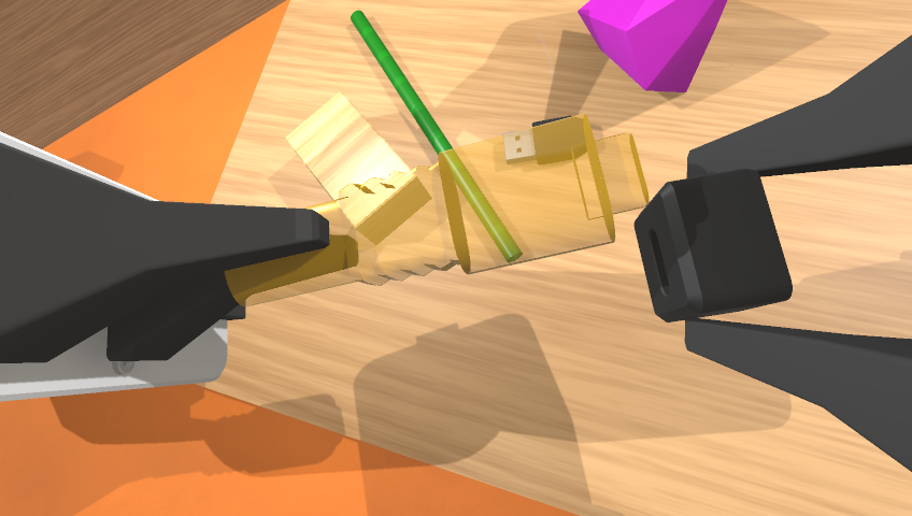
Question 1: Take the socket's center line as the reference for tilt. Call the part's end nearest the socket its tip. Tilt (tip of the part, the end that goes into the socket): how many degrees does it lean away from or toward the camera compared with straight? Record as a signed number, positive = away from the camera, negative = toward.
-6.6°
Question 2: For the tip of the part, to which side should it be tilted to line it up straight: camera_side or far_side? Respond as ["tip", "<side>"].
["tip", "far_side"]
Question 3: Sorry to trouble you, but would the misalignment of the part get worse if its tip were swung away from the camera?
No
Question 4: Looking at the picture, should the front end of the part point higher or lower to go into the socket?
lower
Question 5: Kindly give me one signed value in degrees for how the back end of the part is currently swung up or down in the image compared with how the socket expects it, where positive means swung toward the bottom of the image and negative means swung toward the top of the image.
+3.0°
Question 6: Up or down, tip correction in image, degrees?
Down 3.0°
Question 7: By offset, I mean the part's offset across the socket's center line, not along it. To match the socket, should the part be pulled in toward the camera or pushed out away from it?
Pushed out
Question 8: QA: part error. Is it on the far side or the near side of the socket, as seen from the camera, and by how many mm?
Near side, 17.8 mm
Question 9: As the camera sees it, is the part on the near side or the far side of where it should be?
the near side
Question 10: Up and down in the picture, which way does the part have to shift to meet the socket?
Down
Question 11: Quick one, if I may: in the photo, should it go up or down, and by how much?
Down, 16.4 mm
